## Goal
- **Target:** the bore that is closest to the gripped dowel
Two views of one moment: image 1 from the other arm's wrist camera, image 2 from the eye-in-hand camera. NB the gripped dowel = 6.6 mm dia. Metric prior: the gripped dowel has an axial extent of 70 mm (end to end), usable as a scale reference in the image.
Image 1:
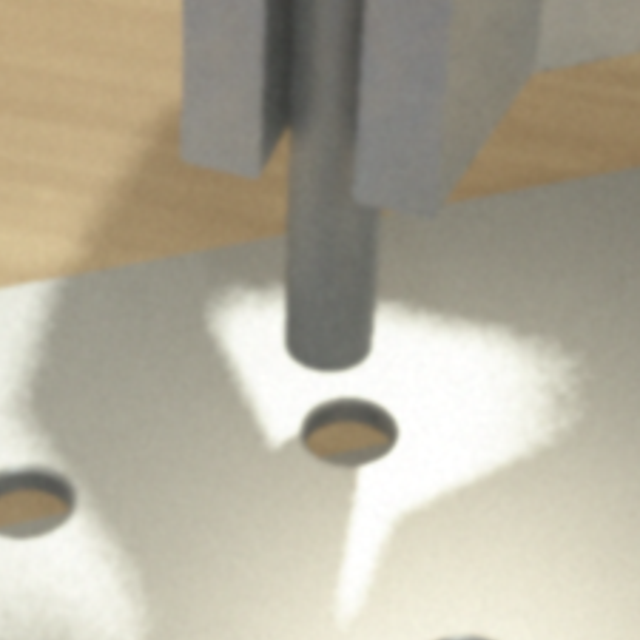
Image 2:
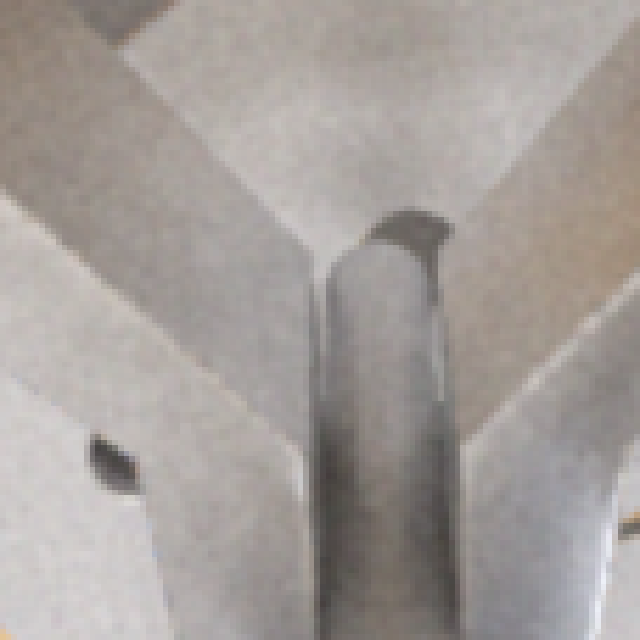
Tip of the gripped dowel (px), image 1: (328, 342)
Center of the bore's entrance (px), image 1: (349, 430)
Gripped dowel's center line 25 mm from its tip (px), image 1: (340, 66)
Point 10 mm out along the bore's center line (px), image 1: (355, 331)
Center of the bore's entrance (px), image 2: (411, 261)
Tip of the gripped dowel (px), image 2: (377, 289)
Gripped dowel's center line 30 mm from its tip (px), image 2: (386, 543)
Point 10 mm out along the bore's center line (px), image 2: (416, 329)
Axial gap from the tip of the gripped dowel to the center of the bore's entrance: 6.9 mm
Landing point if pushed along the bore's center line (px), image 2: (375, 244)
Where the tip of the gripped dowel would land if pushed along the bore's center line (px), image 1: (325, 410)
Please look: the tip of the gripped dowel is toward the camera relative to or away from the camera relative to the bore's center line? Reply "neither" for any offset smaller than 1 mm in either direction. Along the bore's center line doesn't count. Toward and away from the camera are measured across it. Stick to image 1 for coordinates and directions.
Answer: Away
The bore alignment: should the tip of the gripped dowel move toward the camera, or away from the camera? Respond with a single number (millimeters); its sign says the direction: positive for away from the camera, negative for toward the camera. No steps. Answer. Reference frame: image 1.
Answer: -2.0
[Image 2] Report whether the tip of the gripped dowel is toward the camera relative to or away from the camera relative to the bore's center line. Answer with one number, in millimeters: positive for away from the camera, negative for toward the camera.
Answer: -1.4
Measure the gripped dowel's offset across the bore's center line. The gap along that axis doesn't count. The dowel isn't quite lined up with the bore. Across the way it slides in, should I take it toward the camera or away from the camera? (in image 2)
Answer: away
